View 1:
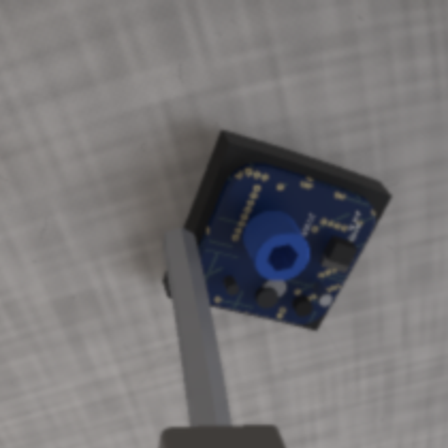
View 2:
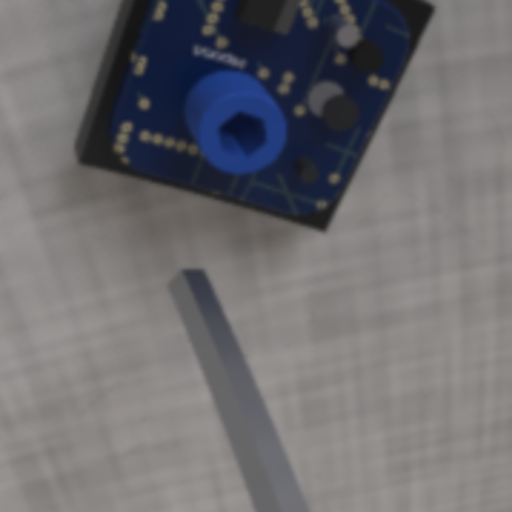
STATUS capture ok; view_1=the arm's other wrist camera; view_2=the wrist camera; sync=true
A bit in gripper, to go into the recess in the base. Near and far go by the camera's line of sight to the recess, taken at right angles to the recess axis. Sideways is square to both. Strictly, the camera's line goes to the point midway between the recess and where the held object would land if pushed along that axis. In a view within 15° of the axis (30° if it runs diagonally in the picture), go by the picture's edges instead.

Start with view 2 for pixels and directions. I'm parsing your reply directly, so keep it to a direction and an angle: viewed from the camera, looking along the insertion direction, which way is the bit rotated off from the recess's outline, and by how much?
counterclockwise 12.8°
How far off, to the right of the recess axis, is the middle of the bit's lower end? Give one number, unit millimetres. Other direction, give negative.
-19.7
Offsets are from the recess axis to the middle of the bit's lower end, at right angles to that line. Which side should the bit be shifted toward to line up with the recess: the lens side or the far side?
the lens side
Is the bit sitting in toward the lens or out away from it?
out
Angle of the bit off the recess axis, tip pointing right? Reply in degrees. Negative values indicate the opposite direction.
-2.4
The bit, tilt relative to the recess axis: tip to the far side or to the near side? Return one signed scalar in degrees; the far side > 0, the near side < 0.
-5.9
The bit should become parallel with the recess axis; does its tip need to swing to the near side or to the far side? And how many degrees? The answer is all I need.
5.9° to the far side
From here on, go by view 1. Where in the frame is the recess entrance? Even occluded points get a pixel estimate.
(282, 257)
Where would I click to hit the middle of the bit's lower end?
(178, 239)
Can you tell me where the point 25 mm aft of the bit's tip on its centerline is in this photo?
(191, 307)
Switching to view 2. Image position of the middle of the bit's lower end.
(188, 283)
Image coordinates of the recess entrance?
(242, 134)
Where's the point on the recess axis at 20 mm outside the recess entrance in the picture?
(274, 187)
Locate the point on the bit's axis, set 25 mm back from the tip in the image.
(227, 373)
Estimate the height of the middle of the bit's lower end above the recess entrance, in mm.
2.1
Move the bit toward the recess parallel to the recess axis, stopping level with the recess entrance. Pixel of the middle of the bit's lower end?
(186, 277)
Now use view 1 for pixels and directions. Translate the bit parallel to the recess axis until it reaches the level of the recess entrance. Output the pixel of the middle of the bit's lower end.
(176, 234)
